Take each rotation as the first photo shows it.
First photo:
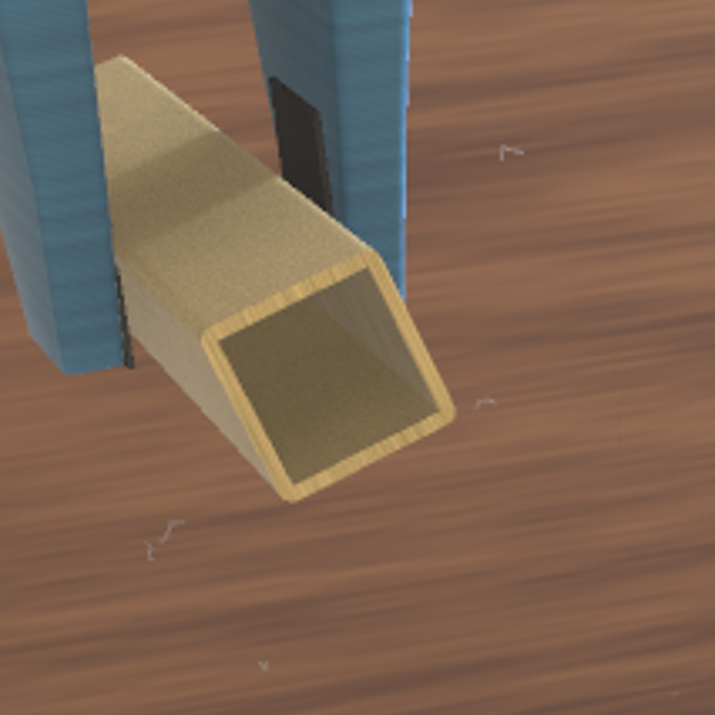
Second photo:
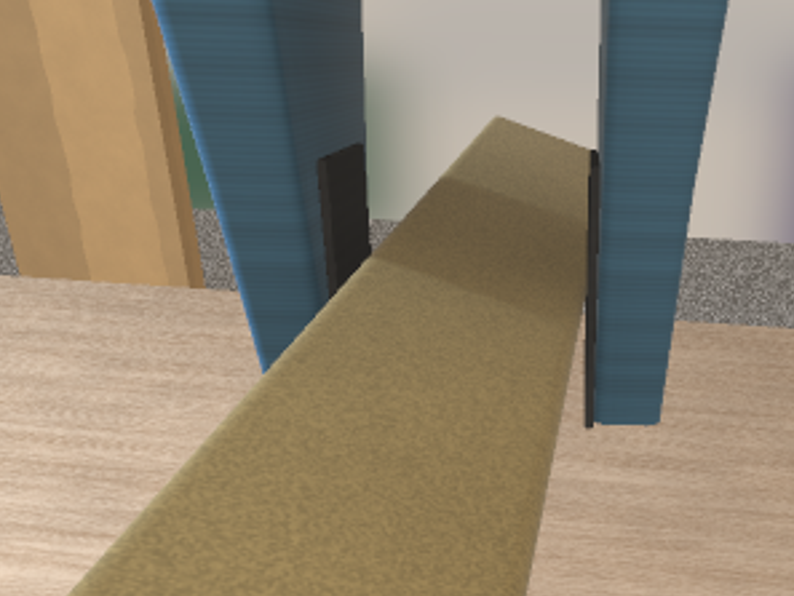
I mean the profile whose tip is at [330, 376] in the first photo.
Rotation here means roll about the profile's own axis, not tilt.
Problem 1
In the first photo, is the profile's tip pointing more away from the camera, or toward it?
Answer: toward
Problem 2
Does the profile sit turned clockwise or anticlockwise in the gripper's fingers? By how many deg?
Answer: 17° anticlockwise
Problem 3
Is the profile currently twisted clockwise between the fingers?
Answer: no
